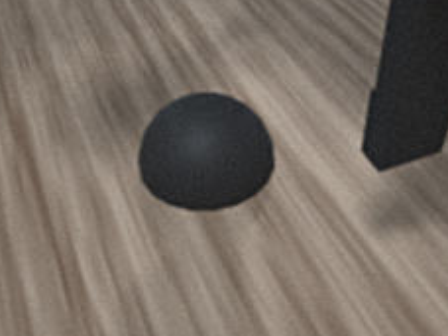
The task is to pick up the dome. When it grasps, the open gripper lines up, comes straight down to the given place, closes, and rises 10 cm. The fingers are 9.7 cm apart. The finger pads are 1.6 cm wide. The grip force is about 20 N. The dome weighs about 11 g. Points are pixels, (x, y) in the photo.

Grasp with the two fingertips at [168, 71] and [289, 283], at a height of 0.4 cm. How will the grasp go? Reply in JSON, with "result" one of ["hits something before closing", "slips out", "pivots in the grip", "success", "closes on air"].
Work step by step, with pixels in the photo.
Way in: clear.
The fingers overlap it by 1.7 cm from their tips.
Width at the pads: 4.0 cm
Once gripped, the pads press on it about 15° from head-on.
Weight: about 11 g
Center of mass: [205, 141], 0.2 cm horizontally from the middle of where it's gripped
The pads can hold that.
Answer: {"result": "success"}
